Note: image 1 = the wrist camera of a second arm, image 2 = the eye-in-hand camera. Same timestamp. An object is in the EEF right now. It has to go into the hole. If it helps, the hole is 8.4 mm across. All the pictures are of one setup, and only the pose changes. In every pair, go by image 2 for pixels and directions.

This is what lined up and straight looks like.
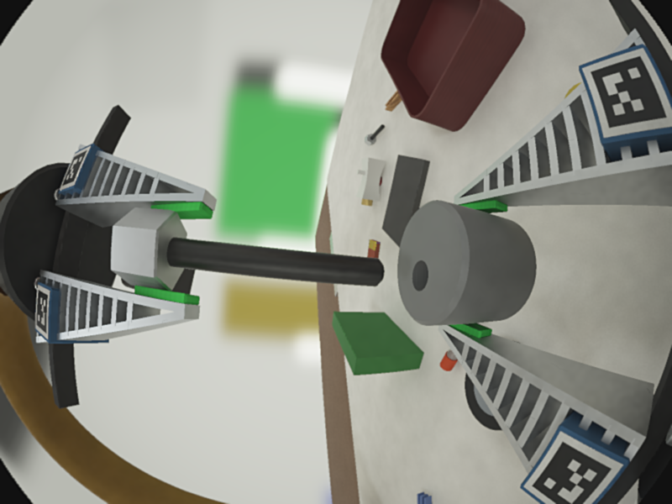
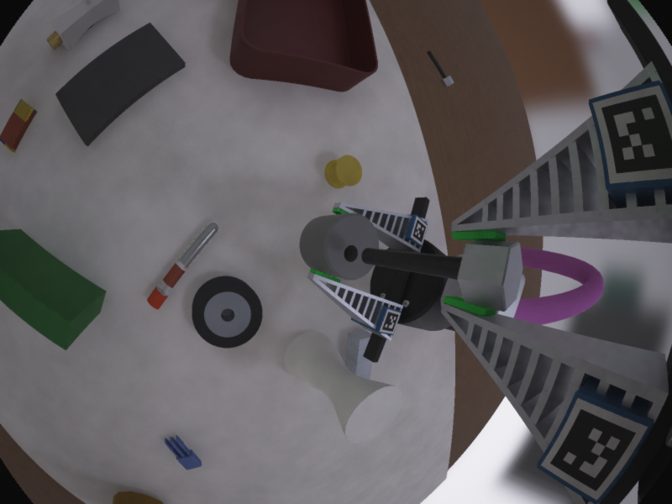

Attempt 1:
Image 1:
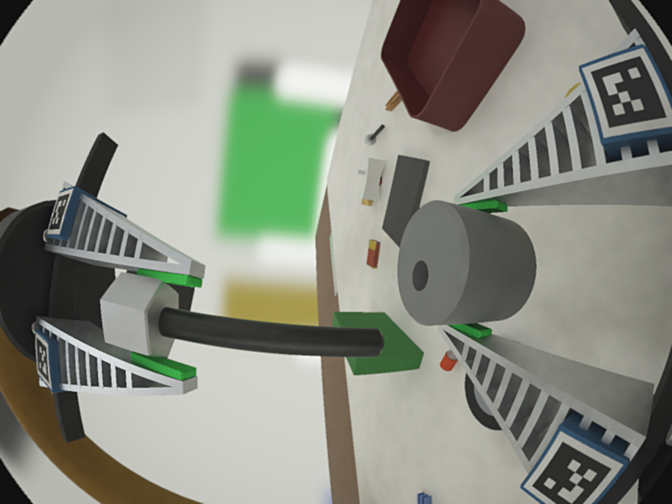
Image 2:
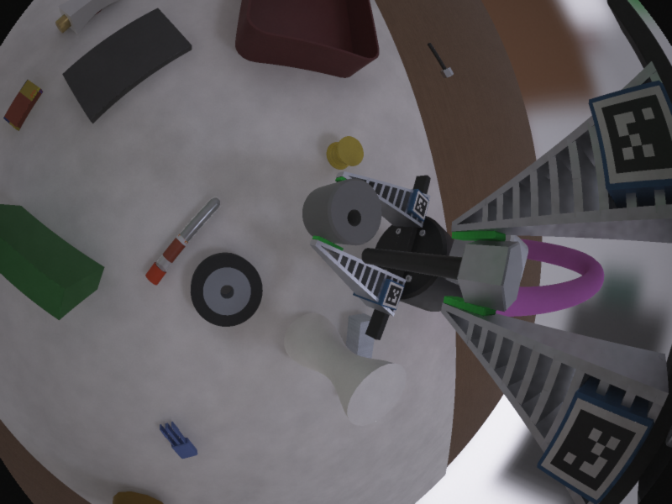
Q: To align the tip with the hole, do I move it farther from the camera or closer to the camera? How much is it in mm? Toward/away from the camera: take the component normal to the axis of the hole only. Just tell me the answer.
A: Farther, 0.8 mm
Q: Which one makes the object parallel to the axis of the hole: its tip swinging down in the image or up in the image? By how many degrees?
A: Up, 0.6°
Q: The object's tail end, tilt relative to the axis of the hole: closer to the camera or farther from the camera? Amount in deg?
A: Closer, 0.2°
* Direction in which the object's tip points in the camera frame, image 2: [-0.53, -0.07, 0.85]
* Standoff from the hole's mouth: 11.4 mm

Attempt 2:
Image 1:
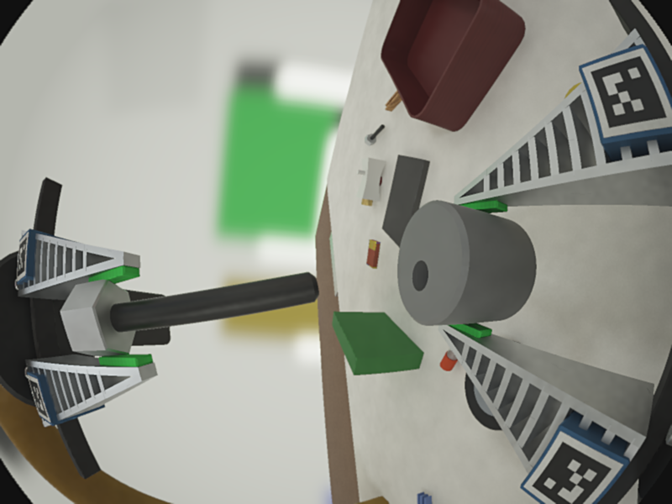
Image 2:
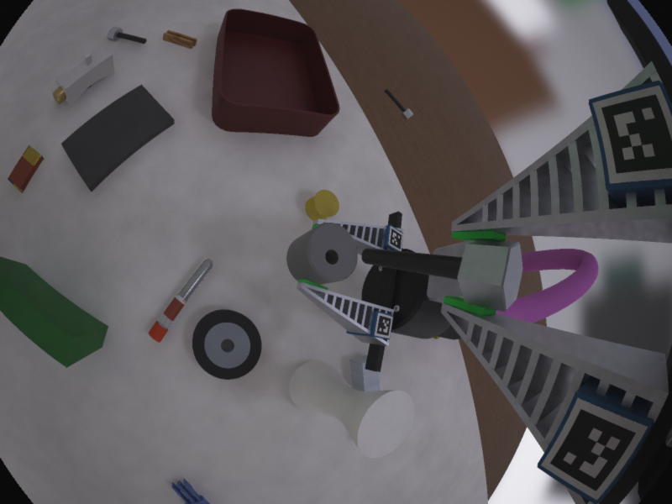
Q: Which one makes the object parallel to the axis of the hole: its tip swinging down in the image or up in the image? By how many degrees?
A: Down, 14.9°
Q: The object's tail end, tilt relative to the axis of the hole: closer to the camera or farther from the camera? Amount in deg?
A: Closer, 5.0°
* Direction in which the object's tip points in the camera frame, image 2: [-0.53, -0.07, 0.85]
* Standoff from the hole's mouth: 27.7 mm
